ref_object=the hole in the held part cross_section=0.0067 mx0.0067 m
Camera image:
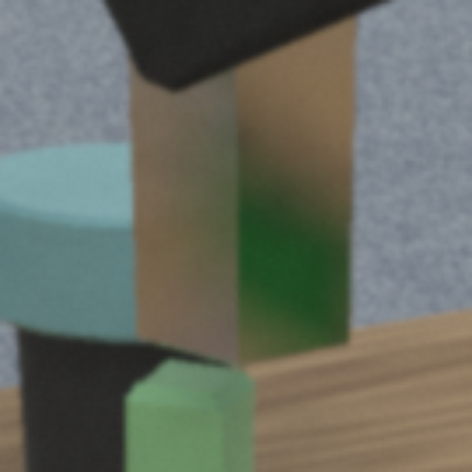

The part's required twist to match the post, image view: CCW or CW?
CW
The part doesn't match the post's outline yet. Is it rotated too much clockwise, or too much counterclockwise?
It's rotated too much counterclockwise.
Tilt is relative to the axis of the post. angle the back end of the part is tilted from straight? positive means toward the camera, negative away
+5°
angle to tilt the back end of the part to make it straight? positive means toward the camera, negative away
-5°
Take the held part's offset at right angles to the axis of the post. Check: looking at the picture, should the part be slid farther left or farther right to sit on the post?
Farther left
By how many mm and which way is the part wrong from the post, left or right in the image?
3.3 mm right
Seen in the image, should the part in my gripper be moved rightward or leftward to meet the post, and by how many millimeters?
Leftward, 3.3 mm
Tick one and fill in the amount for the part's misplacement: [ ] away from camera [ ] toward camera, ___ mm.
Toward camera, 1.1 mm
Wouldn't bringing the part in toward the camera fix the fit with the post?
No
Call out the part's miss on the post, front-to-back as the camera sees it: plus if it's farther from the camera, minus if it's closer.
-1.1 mm
